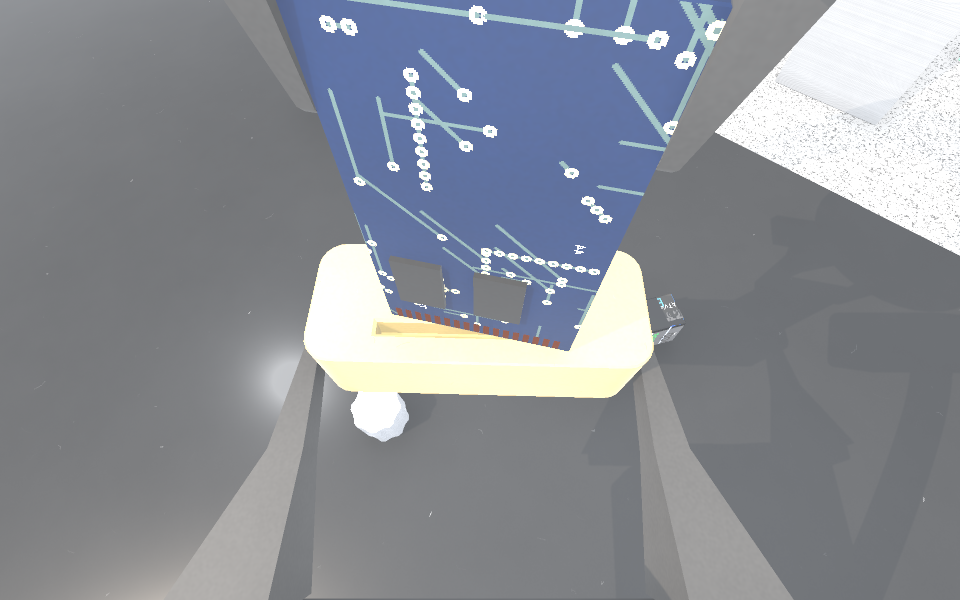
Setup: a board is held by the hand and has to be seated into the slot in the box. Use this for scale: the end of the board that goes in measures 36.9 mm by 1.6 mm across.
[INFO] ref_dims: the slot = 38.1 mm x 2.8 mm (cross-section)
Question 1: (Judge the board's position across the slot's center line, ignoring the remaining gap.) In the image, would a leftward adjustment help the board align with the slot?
Yes
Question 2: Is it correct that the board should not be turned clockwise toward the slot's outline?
Yes
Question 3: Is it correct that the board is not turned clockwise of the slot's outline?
No
